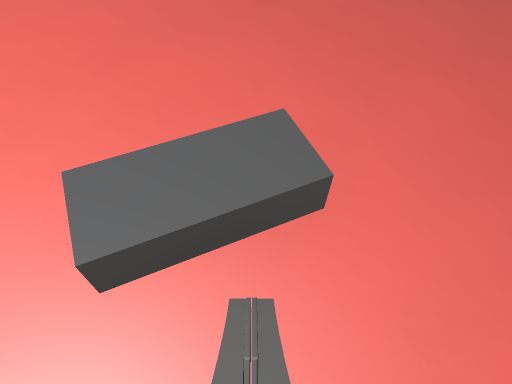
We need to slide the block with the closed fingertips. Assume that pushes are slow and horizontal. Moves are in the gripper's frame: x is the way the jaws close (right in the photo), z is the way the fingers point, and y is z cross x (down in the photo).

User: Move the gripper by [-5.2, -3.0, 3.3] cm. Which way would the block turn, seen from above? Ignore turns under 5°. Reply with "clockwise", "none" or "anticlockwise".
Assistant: clockwise

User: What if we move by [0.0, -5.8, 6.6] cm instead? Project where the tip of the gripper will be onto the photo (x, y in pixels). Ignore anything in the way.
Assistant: [252, 136]
